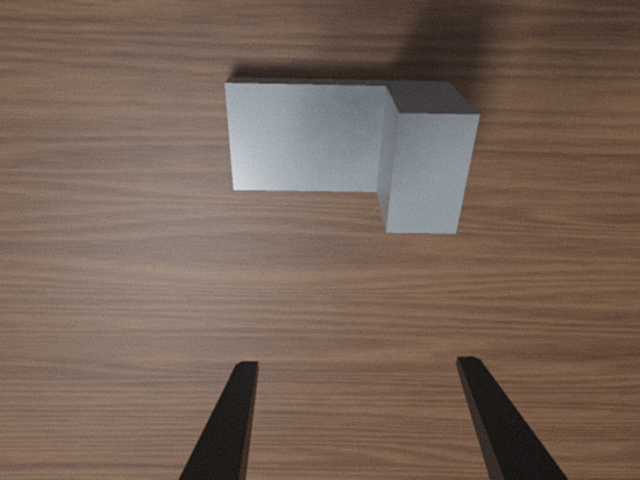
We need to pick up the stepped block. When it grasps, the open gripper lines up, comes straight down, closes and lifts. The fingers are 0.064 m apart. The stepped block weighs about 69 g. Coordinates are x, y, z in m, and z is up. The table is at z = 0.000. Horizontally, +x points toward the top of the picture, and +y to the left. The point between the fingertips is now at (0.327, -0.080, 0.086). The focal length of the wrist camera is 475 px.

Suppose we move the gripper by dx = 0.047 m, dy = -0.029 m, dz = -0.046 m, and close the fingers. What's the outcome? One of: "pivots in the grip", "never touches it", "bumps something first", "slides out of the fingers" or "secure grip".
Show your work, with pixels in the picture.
Open fingertips: (343, 172) and (525, 168)
Their height above the table: 0.040 m
Way in: clear.
The fingers overlap it by 0.003 m from their tips.
Width at the pads: 0.026 m
Once gripped, the pads press on it head-on.
Weight: about 69 g
Center of mass: (378, 148), 0.015 m horizontally from the middle of where it's gripped
The pads can hold that.
Answer: secure grip

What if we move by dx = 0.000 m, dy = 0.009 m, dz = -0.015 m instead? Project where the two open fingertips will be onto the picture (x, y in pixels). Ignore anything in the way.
(237, 331) and (420, 327)

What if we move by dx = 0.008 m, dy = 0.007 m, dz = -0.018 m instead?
(240, 308) and (425, 304)
